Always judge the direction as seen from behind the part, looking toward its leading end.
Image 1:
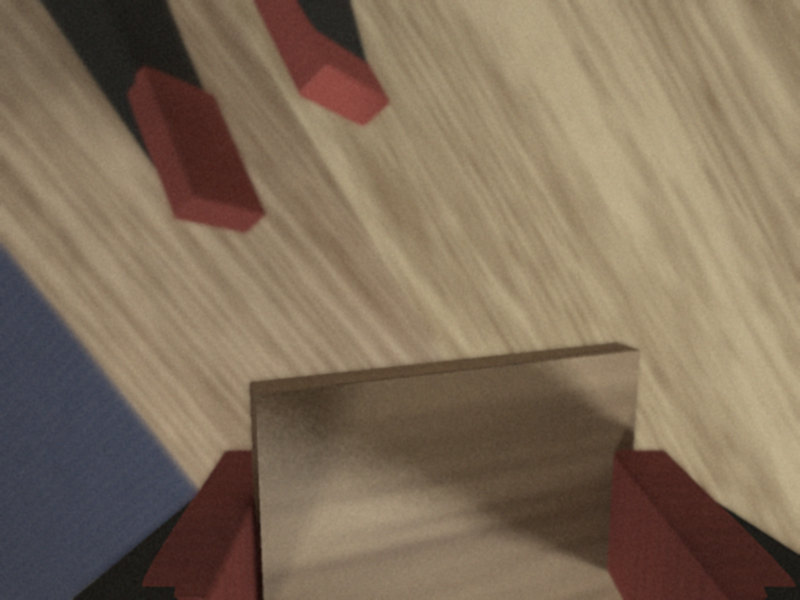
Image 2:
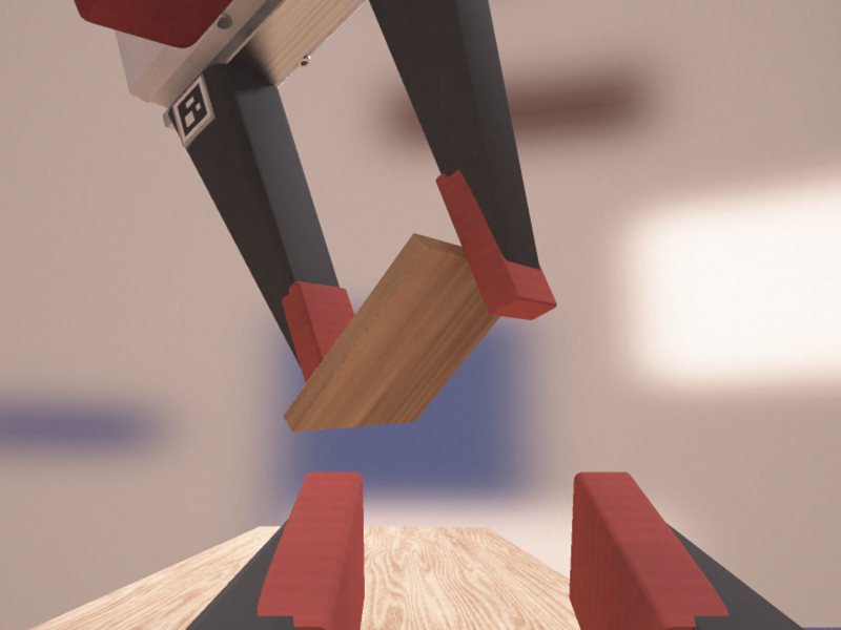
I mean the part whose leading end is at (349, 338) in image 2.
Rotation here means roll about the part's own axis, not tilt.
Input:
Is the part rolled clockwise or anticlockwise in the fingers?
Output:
clockwise
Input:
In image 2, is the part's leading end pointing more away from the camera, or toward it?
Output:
toward
